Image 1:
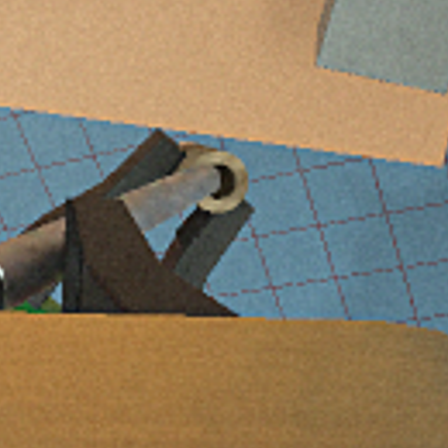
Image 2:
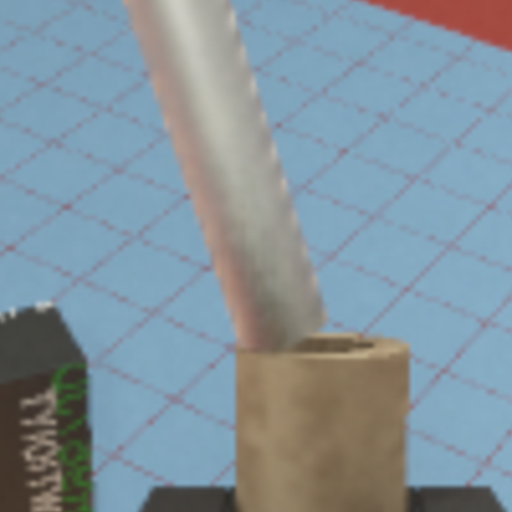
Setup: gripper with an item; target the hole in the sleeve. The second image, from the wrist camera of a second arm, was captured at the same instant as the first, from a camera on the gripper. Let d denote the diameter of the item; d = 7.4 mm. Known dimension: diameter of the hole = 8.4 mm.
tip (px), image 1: [204, 179]
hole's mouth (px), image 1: [218, 181]
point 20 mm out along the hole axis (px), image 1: [238, 190]
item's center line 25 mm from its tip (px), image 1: [182, 190]
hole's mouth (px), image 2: [322, 345]
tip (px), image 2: [283, 329]
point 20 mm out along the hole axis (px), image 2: [323, 94]
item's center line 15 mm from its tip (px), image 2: [226, 154]
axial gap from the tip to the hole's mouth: 1.5 mm
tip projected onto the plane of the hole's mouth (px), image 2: [283, 348]
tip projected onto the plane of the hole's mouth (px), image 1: [203, 179]
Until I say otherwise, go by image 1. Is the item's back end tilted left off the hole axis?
yes
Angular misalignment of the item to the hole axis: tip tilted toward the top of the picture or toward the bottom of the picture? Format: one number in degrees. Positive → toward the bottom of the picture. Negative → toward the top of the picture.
0
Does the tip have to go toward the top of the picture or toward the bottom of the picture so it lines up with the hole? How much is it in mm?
0.6 mm down
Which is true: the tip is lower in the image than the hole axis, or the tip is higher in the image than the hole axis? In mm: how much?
0.6 mm higher
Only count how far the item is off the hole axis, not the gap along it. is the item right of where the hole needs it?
no
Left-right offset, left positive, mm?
3.5 mm
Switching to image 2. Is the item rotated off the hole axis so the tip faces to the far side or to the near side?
far side
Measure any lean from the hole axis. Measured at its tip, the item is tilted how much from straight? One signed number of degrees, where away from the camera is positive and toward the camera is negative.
+14°
